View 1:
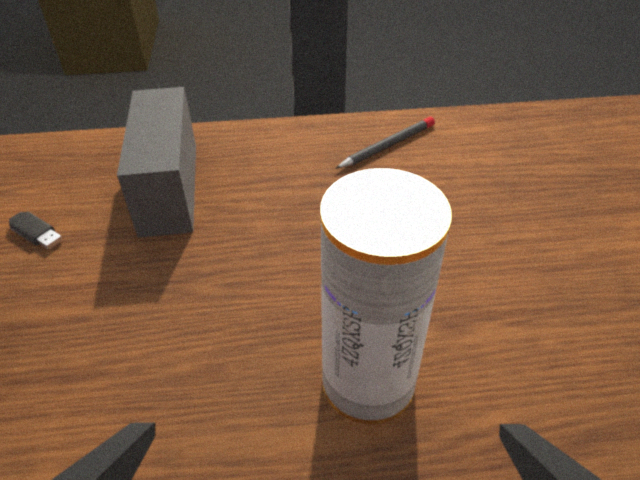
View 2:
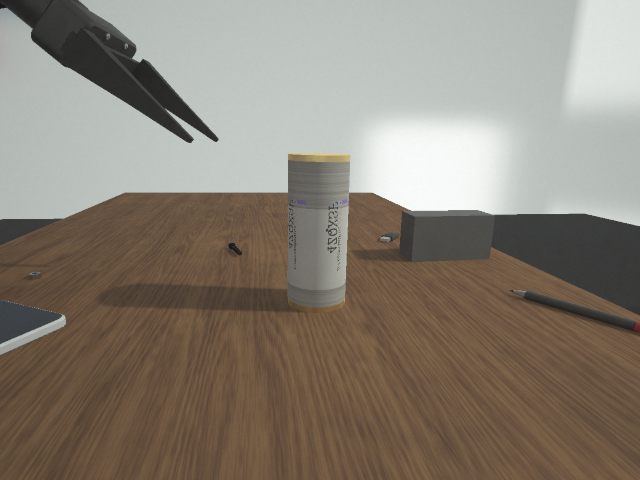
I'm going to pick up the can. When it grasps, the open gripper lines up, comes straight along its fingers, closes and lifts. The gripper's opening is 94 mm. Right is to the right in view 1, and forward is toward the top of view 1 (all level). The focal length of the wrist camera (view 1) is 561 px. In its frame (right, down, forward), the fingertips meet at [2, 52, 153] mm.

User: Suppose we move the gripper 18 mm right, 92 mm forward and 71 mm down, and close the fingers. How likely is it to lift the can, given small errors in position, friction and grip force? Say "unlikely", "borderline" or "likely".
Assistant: likely

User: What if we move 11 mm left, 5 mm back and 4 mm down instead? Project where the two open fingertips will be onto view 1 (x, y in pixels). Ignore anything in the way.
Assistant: [116, 451] and [460, 453]

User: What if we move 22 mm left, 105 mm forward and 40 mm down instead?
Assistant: [174, 252] and [380, 252]
